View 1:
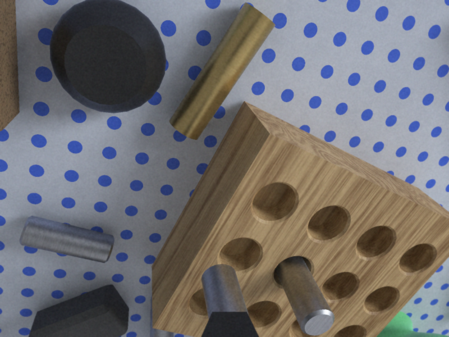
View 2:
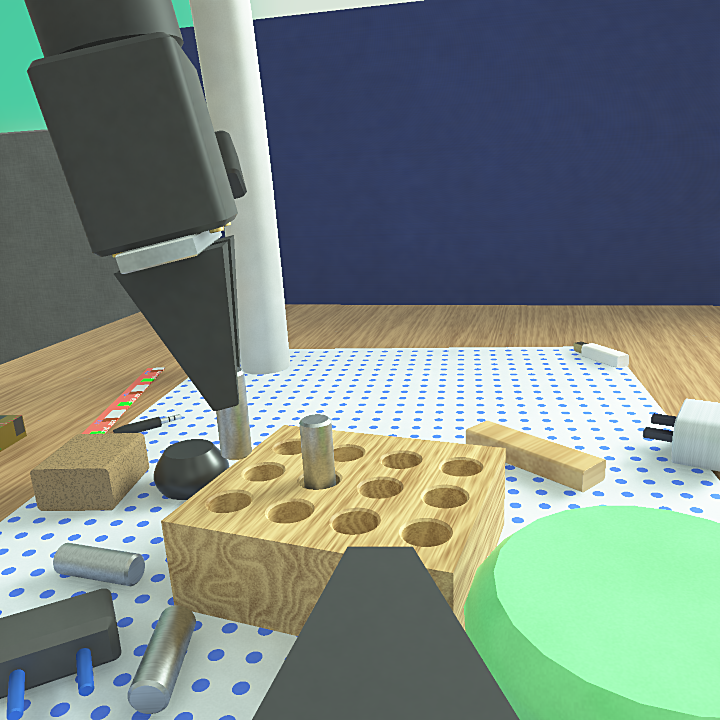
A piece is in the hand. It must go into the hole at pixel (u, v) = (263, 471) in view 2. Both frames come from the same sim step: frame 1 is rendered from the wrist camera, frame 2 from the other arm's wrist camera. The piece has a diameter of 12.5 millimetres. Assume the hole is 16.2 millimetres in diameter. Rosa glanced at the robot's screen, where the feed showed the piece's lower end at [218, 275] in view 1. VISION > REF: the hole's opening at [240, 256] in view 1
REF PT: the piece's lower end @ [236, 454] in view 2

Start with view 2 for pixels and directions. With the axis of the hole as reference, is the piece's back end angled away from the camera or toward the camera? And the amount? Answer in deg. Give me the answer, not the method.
toward, 2.1°

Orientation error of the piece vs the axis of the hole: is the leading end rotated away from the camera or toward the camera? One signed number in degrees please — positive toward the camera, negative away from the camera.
-2.1
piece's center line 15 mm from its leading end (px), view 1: [226, 309]
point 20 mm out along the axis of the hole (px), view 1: [253, 296]
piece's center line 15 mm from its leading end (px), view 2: [233, 420]
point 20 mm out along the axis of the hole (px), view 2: [258, 426]
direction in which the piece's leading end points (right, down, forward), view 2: [0.03, 0.95, 0.32]
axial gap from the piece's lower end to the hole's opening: 8.6 mm
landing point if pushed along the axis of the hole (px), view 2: [238, 473]
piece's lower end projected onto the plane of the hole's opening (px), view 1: [214, 259]
